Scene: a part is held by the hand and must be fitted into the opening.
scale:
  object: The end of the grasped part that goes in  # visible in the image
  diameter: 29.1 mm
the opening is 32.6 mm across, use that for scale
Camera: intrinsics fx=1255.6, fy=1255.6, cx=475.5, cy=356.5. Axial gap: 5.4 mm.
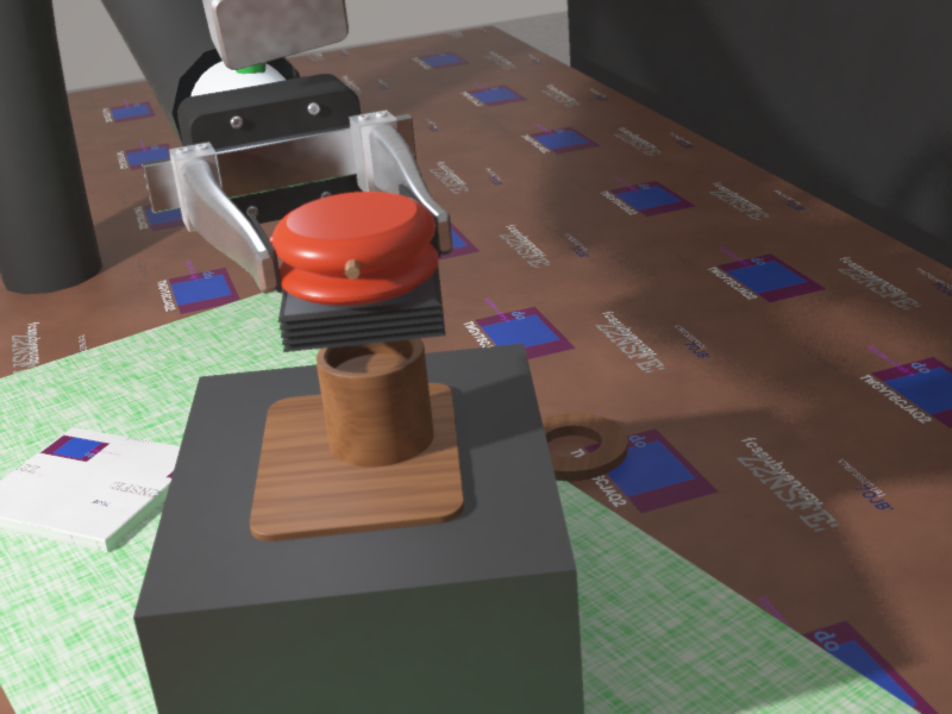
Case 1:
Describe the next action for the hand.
It's lined up and straight, so guide it straight in.
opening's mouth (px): (370, 351)
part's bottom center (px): (368, 338)
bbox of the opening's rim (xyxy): [326, 331, 413, 371]
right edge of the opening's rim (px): (413, 345)
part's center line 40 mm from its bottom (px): (354, 237)
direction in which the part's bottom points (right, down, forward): [0.08, 0.89, 0.45]
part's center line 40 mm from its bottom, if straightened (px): (354, 237)
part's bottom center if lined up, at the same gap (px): (368, 338)
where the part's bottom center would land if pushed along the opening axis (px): (370, 351)
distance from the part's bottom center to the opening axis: 0 mm
